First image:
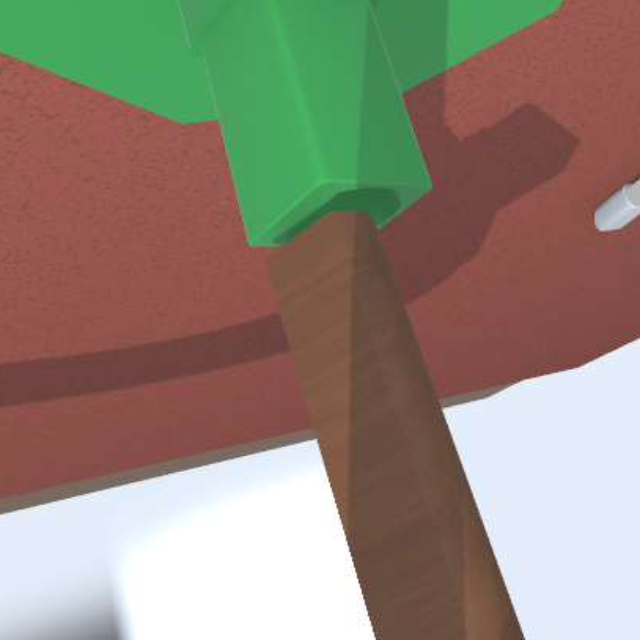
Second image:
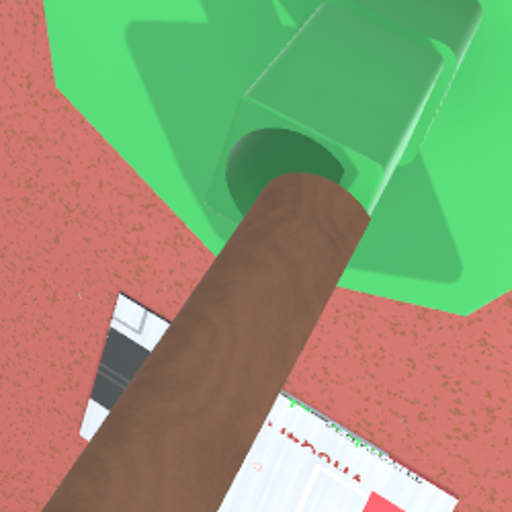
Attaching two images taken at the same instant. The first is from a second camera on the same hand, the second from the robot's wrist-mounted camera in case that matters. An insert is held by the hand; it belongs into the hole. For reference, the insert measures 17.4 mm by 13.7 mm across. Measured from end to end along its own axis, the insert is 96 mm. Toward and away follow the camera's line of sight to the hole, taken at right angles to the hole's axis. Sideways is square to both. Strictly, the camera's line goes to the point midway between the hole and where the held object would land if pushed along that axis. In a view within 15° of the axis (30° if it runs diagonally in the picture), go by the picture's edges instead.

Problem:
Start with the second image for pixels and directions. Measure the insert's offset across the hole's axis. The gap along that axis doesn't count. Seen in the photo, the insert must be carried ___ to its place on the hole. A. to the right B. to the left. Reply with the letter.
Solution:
B
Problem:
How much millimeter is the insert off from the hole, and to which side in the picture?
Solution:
6 mm to the right
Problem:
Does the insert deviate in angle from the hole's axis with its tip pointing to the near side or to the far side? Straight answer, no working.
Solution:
near side
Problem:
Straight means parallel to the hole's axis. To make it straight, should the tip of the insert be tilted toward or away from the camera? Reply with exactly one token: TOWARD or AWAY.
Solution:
AWAY
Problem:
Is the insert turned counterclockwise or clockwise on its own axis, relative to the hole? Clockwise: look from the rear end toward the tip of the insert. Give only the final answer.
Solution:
clockwise
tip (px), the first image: (319, 239)
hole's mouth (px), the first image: (342, 216)
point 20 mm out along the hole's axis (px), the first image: (376, 335)
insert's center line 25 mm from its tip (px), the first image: (370, 395)
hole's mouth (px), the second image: (288, 188)
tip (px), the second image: (315, 226)
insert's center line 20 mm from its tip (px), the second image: (262, 316)
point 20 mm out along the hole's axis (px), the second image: (237, 265)
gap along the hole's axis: 4 mm
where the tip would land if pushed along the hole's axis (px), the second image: (324, 211)
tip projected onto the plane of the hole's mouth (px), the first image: (312, 215)
